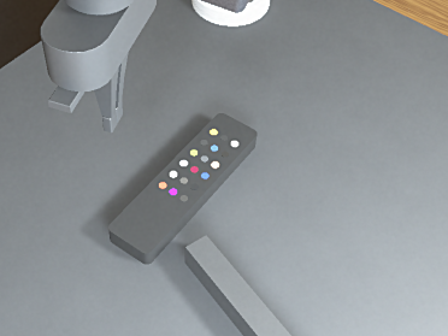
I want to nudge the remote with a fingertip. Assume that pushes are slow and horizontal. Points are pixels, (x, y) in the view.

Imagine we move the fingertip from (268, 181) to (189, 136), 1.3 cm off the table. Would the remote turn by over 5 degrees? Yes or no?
Yes

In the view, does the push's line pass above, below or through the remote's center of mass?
Above it

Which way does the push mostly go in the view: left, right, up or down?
left
